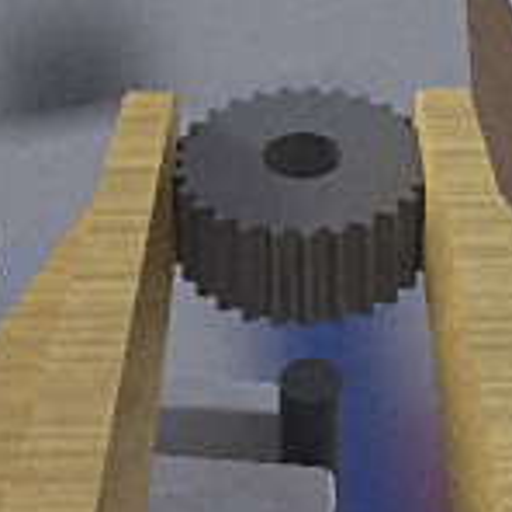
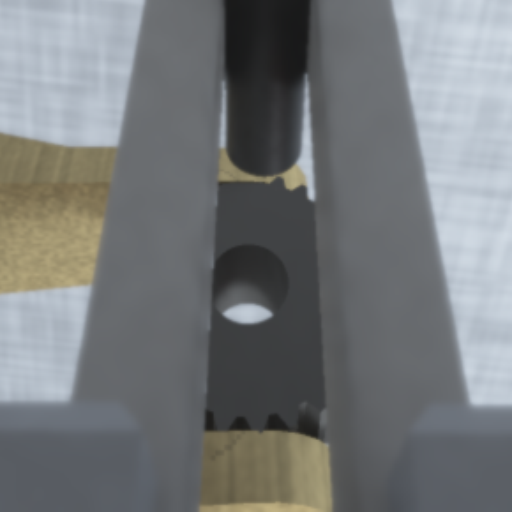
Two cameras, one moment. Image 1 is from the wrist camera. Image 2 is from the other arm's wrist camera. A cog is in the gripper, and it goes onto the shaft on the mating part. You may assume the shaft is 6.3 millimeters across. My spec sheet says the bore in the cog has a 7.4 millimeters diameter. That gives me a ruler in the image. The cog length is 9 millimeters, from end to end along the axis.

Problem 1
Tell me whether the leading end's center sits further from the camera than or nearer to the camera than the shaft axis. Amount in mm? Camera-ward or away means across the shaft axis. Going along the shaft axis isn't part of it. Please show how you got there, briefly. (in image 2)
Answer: Image 2: leading end at x=248, y=281, shaft at x=263, y=144
Image 1: leading end at x=303, y=241, shaft at x=310, y=379
Let g be the gap along the axis, d the offset away from image 2's camera, and s the offset to the right in image 2
s ≈ -1.1 mm
In image 2 it looks 11.8 mm out along the axis: 0.66 g - 0.75 d - 0.01 s = 11.8
In image 1 it looks -0.6 mm across the axis (right is positive): 1.0 d - 0.07 s = -0.6
Solving: g = 17.1 mm, d = -0.7 mm
Answer: 0.7 mm nearer

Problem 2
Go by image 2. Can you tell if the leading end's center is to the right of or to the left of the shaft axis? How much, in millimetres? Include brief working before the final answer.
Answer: Leading end at x=248, y=281, shaft at x=263, y=144
Gap along the axis ≈ 17.0 mm
Pushed straight on, it lands at x=249, y=151
Its miss has a component of 13.8 px to the left
Scale that way ≈ 12.35 px/mm
Offset = 13.8 / 12.35 = 1.1 mm
Answer: 1.1 mm left
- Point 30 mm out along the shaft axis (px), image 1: x=310, y=114
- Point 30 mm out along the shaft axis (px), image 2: x=258, y=353
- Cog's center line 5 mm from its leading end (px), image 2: x=247, y=314
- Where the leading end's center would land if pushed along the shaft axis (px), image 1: x=304, y=387

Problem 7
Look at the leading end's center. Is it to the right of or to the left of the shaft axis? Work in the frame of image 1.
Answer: Left

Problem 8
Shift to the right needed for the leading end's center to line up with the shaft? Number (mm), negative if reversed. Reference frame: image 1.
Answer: 0.6
